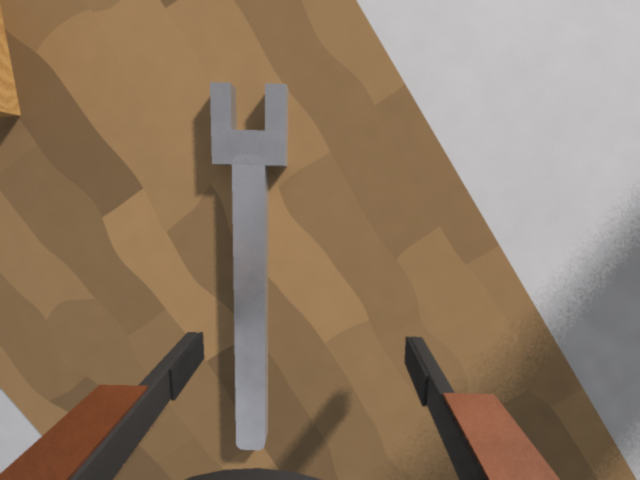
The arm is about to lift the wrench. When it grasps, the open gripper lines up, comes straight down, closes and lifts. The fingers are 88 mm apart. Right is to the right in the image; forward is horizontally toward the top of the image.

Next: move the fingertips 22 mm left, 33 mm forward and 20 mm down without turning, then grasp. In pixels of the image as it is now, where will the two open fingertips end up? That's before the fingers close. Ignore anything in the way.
(169, 260) and (352, 263)

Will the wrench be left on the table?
No
